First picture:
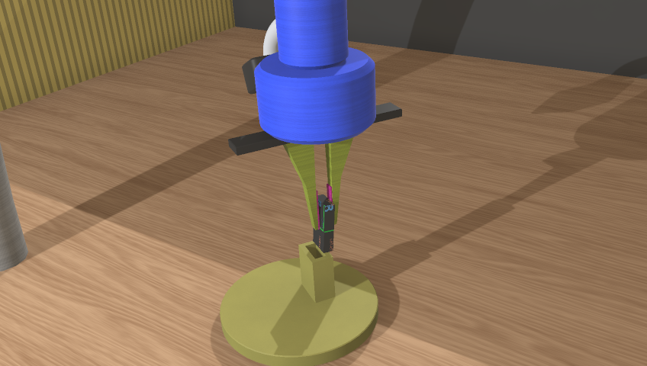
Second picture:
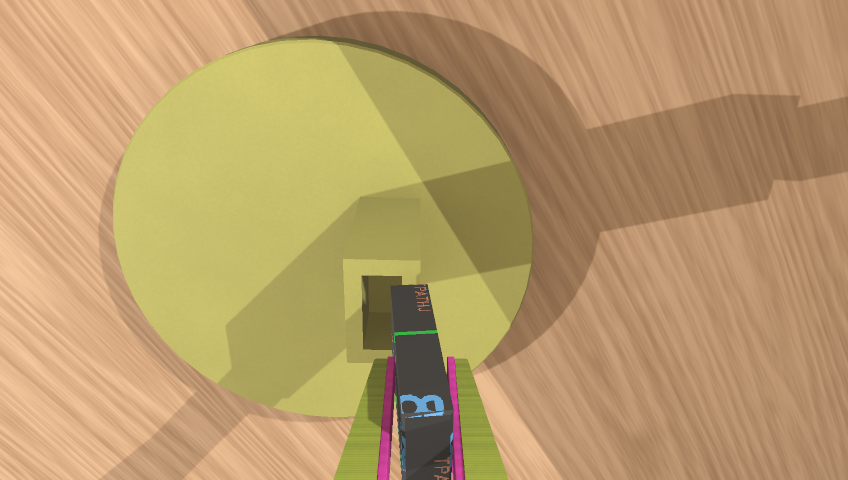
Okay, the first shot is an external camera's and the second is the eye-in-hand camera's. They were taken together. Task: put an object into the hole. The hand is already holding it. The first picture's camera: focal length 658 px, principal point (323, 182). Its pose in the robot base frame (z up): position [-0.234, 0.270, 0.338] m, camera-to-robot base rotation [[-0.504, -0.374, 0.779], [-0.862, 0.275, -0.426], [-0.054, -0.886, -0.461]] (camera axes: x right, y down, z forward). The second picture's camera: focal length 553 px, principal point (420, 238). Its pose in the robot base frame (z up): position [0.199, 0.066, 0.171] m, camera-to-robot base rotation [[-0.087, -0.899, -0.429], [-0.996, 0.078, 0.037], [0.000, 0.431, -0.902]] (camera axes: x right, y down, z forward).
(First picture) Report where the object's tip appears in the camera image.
(322, 246)
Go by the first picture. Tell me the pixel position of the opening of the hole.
(315, 250)
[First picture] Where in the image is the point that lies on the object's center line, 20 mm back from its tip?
(323, 222)
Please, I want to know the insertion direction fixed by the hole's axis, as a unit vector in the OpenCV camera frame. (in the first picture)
[0.05, 0.89, 0.46]
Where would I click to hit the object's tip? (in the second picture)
(409, 320)
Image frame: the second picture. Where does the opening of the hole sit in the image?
(382, 314)
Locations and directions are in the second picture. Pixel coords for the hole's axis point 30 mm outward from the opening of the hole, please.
(371, 409)
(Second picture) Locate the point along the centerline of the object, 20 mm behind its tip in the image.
(417, 380)
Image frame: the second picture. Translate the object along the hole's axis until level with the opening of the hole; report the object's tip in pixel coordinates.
(409, 315)
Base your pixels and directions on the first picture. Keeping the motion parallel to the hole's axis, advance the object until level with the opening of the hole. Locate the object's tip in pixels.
(323, 248)
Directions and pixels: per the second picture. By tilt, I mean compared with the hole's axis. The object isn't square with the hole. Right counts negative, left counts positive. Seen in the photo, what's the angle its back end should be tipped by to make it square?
5°
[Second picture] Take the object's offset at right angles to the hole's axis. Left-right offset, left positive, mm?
-6 mm
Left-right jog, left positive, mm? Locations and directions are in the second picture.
6 mm
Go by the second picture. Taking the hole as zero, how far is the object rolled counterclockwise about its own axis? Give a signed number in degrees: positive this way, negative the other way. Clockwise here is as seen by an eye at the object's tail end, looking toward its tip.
+1
